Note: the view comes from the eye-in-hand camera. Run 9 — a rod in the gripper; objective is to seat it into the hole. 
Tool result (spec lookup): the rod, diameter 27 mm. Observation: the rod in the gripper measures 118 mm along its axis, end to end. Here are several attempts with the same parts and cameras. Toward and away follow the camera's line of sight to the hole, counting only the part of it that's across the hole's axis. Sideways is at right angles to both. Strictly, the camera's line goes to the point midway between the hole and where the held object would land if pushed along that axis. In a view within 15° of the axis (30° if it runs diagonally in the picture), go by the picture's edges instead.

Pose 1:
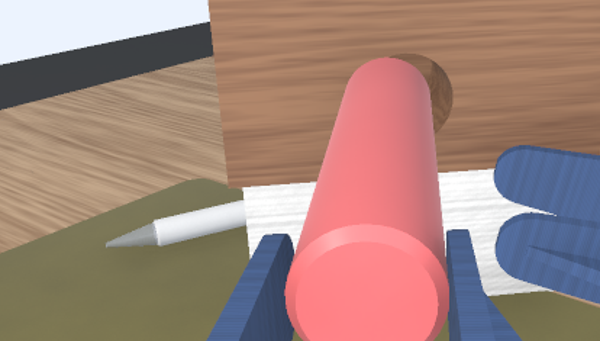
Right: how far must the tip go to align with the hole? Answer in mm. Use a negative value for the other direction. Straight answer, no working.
5.3
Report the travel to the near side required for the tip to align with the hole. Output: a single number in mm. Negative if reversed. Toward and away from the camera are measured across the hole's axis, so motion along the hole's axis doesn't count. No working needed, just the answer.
-3.4
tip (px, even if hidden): (387, 97)
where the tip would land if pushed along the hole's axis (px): (387, 96)
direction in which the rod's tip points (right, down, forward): [0.00, -0.31, 0.95]
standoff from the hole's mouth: 1.6 mm

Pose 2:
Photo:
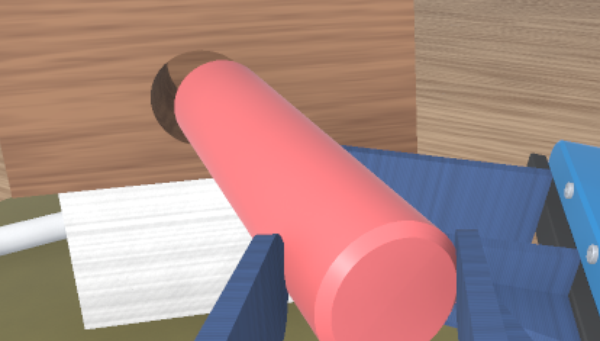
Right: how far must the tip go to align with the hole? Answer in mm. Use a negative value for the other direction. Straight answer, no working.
-4.9
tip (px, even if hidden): (219, 102)
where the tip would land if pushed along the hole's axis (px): (220, 98)
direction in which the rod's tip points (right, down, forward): [-0.47, -0.29, 0.84]
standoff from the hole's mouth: 4.1 mm

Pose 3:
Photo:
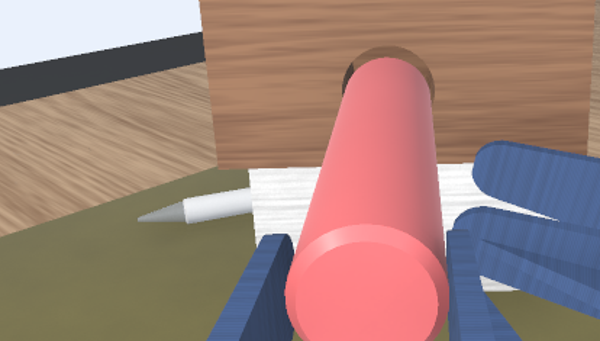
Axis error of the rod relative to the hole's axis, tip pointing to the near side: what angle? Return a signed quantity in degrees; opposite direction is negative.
0
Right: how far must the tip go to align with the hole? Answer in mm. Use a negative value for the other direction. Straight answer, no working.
0.0
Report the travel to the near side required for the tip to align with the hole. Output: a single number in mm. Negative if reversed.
0.0
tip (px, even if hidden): (387, 97)
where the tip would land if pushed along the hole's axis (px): (388, 91)
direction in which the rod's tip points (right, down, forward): [0.00, -0.31, 0.95]
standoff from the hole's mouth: 7.6 mm

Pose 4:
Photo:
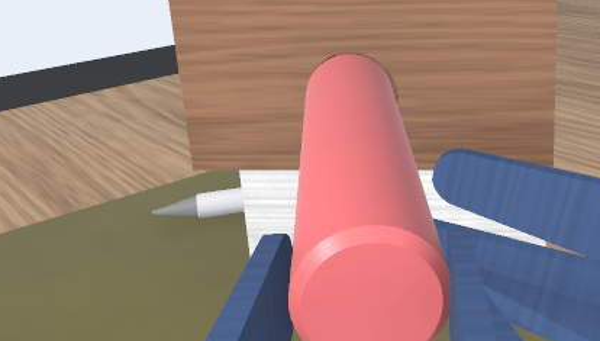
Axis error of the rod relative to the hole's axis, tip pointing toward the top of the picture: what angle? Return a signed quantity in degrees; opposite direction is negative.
0
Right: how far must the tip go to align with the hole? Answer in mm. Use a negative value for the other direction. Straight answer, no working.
-1.0
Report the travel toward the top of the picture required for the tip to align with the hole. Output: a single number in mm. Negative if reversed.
-4.1
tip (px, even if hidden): (349, 94)
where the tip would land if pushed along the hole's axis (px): (355, 85)
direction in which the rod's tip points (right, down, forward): [-0.11, -0.32, 0.94]
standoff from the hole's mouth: 10.5 mm

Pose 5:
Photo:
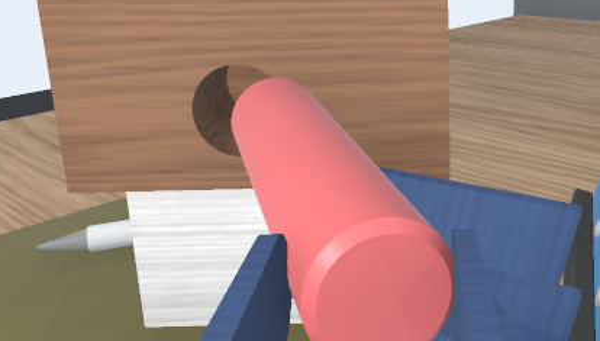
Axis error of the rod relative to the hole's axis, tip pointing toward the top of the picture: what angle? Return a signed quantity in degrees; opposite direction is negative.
0
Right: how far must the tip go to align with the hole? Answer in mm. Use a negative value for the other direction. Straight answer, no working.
-11.7
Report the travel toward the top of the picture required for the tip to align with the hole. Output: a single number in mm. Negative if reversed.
1.4
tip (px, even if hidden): (275, 119)
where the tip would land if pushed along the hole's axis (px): (277, 115)
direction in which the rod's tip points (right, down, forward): [-0.32, -0.24, 0.91]
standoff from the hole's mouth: 3.9 mm

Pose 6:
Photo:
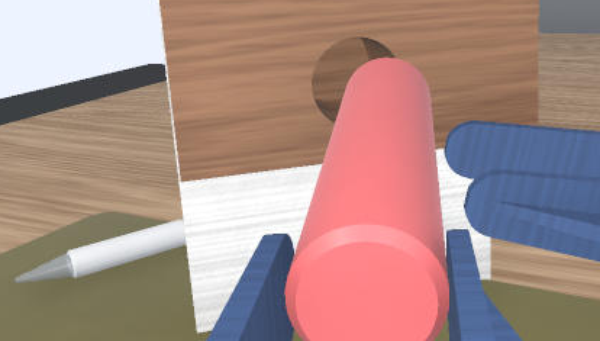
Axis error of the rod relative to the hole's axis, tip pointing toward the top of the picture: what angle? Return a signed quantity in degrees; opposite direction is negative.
5
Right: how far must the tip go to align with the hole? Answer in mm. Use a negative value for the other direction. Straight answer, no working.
-6.8
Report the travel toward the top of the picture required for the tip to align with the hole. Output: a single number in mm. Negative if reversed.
2.9
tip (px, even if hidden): (387, 97)
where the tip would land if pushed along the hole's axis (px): (377, 90)
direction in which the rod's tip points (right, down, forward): [0.00, -0.31, 0.95]
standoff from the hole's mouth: 12.3 mm

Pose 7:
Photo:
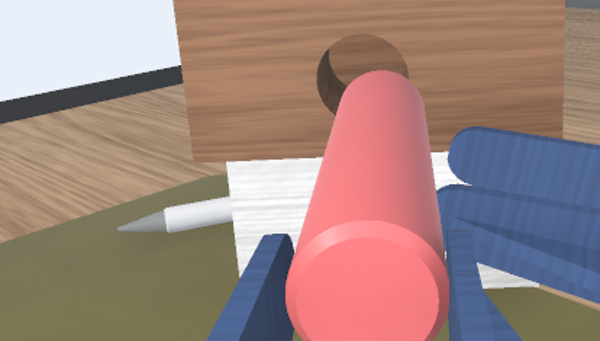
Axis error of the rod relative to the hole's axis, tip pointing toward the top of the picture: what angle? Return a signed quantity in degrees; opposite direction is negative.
0
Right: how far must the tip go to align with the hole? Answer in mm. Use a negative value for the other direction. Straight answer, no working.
-6.3
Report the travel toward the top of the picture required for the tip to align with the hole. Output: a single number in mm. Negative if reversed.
7.9
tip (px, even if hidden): (381, 110)
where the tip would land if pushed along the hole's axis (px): (382, 103)
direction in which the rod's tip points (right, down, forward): [-0.02, -0.27, 0.96]
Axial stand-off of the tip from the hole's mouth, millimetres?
Unclear from nearly end-on: roughly 0 to 15 mm. A look from the side would settle it.
